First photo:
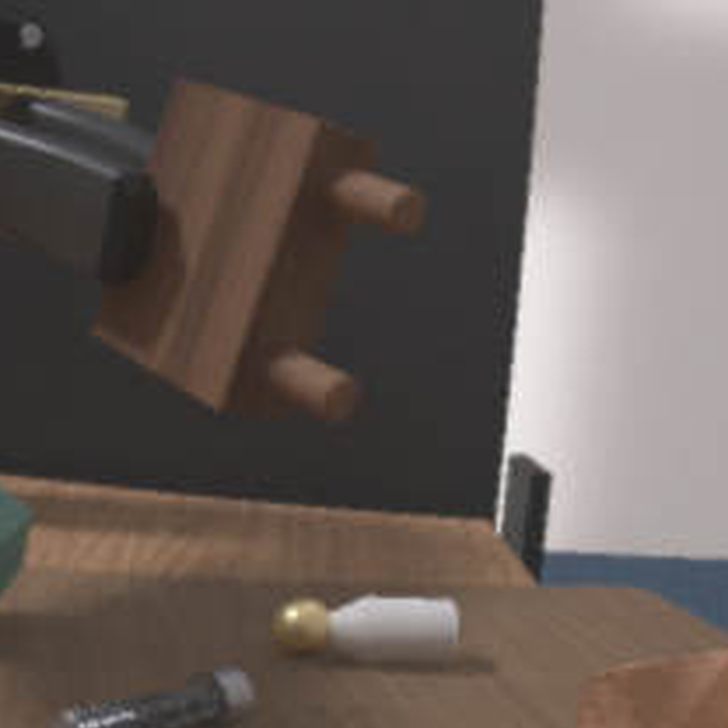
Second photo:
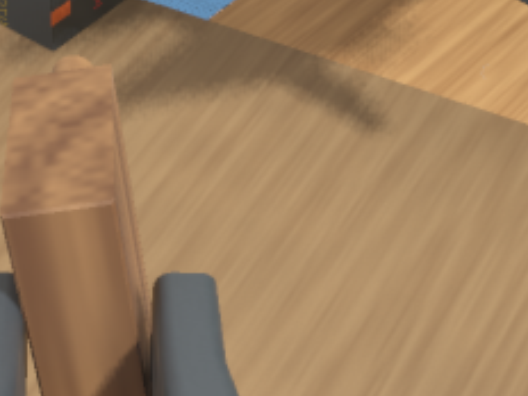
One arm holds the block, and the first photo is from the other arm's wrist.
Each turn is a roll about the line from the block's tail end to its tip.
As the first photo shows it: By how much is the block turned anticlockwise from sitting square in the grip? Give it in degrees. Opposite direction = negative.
-9

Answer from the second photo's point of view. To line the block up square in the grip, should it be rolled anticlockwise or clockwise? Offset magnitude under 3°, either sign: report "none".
Clockwise

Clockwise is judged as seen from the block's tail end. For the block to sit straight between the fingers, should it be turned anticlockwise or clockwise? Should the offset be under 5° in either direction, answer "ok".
Clockwise
